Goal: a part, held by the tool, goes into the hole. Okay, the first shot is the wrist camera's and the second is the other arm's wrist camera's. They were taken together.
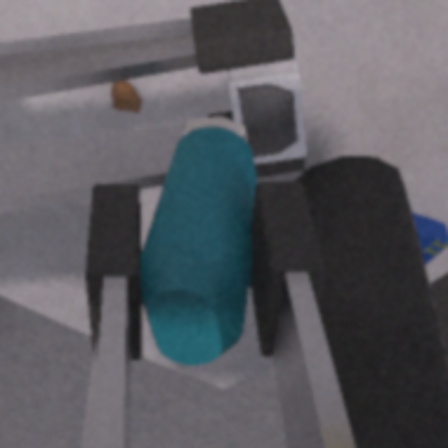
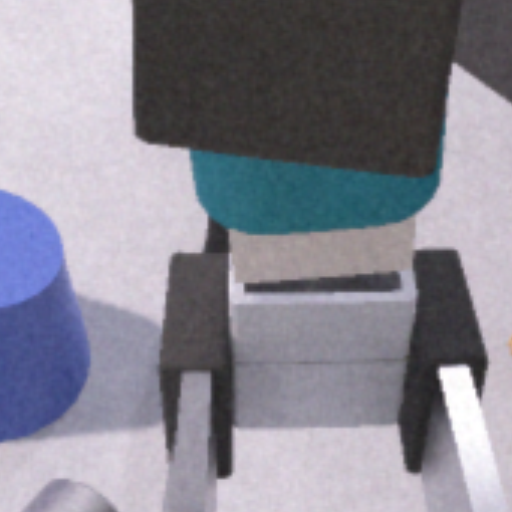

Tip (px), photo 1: (222, 154)
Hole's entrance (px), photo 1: (269, 120)
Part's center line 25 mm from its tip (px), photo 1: (206, 228)
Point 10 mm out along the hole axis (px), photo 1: (273, 146)
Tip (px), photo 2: (319, 237)
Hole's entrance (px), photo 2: (320, 259)
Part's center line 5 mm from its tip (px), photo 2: (318, 204)
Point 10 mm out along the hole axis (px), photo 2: (323, 193)
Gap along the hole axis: 12.4 mm
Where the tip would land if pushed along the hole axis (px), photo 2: (315, 321)
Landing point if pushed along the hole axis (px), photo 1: (220, 122)

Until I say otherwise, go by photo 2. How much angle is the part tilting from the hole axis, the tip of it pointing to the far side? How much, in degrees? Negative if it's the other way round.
8.2

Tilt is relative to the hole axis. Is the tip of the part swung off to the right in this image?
Yes.

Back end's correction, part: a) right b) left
a

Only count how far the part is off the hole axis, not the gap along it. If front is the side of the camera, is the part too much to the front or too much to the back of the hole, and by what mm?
Too much to the front, 10.5 mm.

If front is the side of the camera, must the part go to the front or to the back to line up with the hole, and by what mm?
To the back, 10.5 mm.
